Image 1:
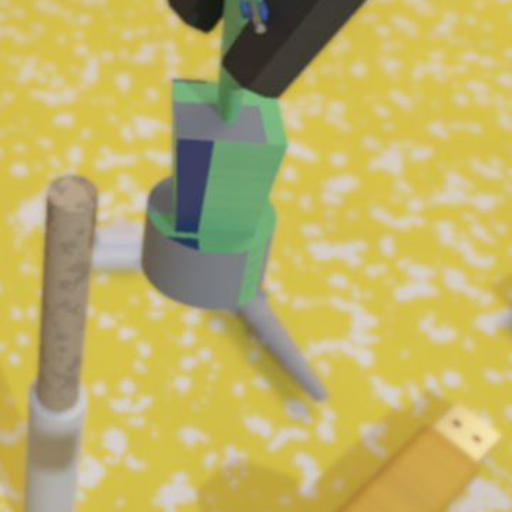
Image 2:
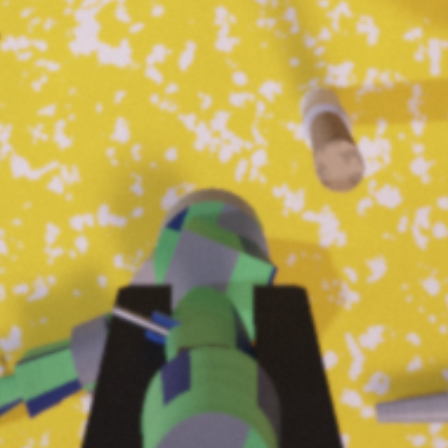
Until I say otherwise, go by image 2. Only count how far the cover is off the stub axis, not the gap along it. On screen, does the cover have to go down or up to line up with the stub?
Up
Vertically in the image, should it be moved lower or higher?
Higher
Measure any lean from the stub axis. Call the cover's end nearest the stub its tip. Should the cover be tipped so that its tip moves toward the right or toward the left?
Its tip should move toward the right.
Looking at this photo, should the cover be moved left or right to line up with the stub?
It should be moved right.
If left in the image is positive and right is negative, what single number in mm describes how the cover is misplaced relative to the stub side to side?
+20 mm
